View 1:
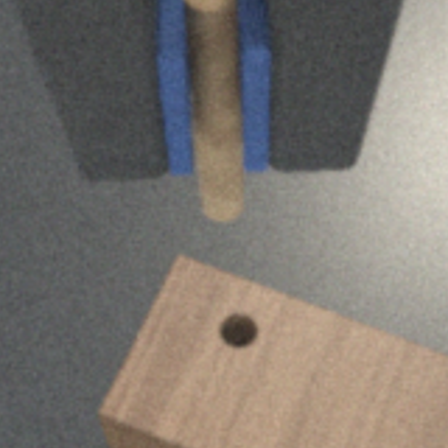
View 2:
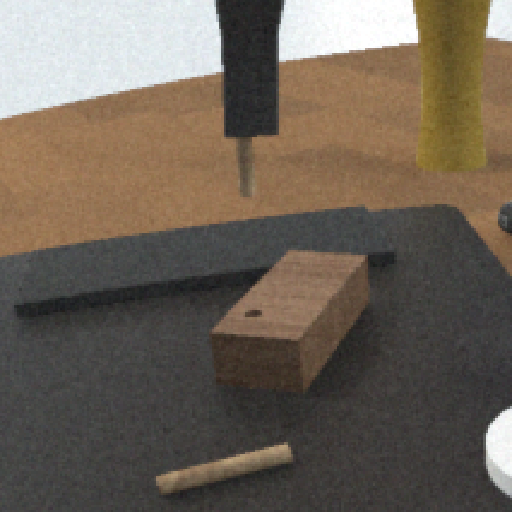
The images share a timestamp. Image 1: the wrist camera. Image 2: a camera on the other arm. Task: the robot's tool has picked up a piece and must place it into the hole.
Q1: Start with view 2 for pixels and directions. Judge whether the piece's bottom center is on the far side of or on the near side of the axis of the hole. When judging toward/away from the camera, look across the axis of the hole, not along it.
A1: near side
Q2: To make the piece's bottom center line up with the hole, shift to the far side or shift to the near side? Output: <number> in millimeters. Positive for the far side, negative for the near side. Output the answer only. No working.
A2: +1.6
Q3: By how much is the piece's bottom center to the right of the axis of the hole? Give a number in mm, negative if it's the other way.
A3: +1.8
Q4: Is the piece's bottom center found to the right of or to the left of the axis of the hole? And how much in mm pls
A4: 1.8 mm right
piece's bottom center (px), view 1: (222, 203)
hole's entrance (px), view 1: (238, 330)
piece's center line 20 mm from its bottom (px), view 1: (216, 100)
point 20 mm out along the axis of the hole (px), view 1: (237, 267)
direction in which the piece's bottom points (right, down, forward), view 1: [0.03, 0.34, 0.94]
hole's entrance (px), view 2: (253, 313)
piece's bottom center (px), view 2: (247, 194)
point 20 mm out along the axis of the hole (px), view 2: (247, 253)
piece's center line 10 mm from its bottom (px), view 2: (245, 162)
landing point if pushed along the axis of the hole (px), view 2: (259, 314)
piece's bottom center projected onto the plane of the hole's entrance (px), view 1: (228, 341)
